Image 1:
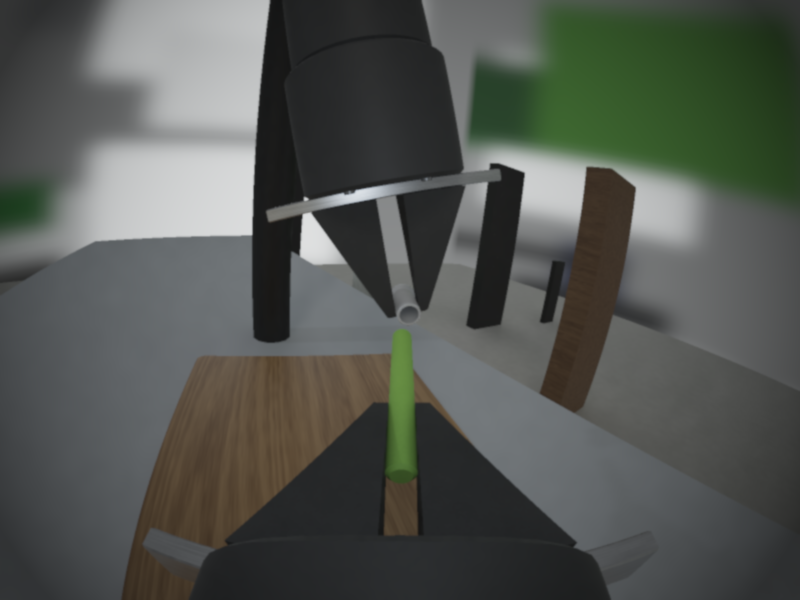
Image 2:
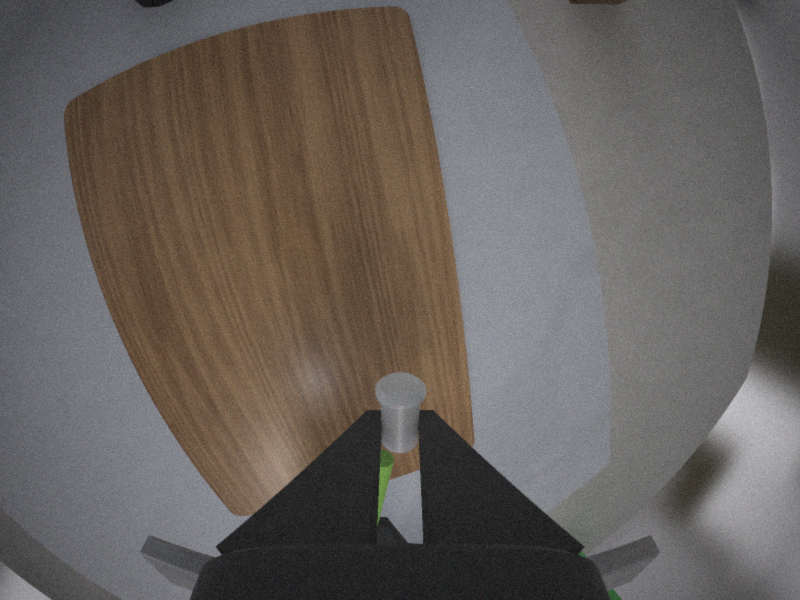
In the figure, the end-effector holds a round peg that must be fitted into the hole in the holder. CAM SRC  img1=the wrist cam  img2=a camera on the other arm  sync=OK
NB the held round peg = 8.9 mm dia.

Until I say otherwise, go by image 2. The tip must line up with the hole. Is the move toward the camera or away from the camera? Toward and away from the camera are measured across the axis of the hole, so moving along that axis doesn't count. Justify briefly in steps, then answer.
Image 2: tip at (382, 456), hole at (399, 440)
Image 1: tip at (402, 336), hole at (409, 314)
Let g be the gap along the axis, d the offset away from image 2's camera, and s the offset to the right in image 2
s ≈ -6.1 mm
In image 2 it looks 6.4 mm out along the axis: 0.65 g - 0.76 d - 0.03 s = 6.4
In image 1 it looks 8.1 mm out along the axis: 0.47 g + 0.86 d + 0.19 s = 8.1
Solving: g = 13.5 mm, d = 3.4 mm
Answer: Toward
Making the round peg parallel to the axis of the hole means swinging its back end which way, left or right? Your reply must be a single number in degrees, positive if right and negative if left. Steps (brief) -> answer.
Tip at (382, 456)
10 mm back along its center line: (379, 472)
If it were straight, that would be at (383, 471)
The difference has a component of 3.8 px left
At about 2.53 px/mm, that's 3.8 / 2.53 = 1.5 mm
Its back end leans asin(1.5 / 10) = 9° that way, so its tip points right
Answer: 9
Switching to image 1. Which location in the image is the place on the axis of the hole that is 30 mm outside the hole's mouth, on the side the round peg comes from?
(421, 345)
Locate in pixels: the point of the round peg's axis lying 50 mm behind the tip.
(401, 405)
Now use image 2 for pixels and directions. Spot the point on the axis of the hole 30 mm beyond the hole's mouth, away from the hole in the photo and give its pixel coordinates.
(398, 486)
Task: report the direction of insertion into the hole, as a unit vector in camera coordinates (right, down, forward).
[0.01, -0.90, -0.43]
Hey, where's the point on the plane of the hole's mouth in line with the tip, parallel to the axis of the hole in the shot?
(381, 433)
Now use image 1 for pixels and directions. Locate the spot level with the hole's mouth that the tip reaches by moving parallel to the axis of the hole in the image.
(398, 323)
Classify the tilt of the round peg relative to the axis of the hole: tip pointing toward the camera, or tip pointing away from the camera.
Away
